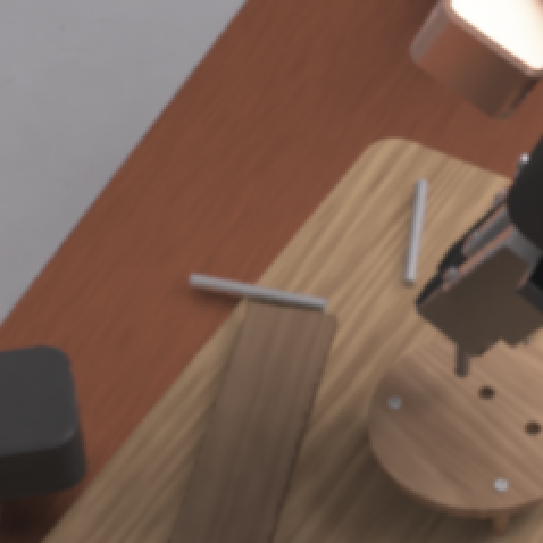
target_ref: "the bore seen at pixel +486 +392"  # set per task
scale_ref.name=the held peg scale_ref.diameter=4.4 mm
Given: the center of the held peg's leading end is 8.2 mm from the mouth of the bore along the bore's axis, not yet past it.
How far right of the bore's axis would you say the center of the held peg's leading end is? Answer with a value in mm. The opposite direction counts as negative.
-7.4
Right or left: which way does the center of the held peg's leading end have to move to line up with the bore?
right
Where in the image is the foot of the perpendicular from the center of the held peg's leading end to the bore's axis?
(486, 375)
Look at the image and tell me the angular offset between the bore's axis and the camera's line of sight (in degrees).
40°
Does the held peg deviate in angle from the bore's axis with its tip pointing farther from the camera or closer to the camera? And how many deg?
0°
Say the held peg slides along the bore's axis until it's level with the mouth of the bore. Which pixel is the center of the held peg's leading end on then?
(462, 390)
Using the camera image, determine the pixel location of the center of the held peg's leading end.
(462, 372)
